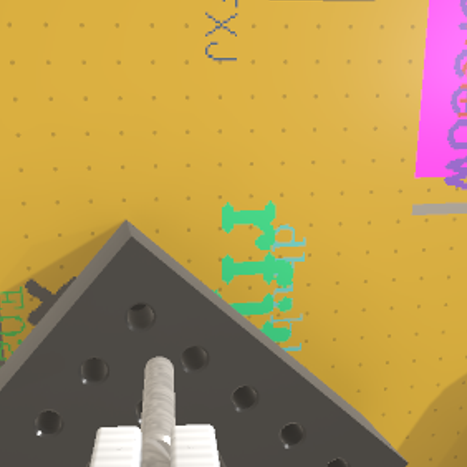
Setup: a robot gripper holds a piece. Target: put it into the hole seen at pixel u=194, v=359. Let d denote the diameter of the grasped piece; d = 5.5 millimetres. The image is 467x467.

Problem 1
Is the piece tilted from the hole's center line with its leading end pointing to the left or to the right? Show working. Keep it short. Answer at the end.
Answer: Leading end at (159, 368)
20 mm back along its center line: (158, 427)
If it were straight, that would be at (172, 420)
The difference has a component of 16.5 px to the left
At about 6.32 px/mm, that's 16.5 / 6.32 = 2.6 mm
Its back end leans asin(2.6 / 20) = 7° that way, so its leading end points to the right
Answer: Right
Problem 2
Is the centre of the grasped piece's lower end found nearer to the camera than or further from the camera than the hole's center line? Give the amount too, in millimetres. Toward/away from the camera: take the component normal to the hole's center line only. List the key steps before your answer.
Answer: Leading end at (159, 368), hole at (194, 359)
Gap along the axis ≈ 21.8 mm
Pushed straight in, it lands at (149, 329)
Its miss has a component of 42.8 px nearer to the camera
Scale that way ≈ 3.94 px/mm
Offset = 42.8 / 3.94 = 10.9 mm
Answer: 10.9 mm nearer
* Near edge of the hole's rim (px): (190, 348)
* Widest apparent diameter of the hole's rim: 25 px
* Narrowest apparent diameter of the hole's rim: 23 px
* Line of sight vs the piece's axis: 28°
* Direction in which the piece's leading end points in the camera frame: [-0.01, -0.28, 0.96]
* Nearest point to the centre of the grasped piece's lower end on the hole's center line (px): (212, 402)
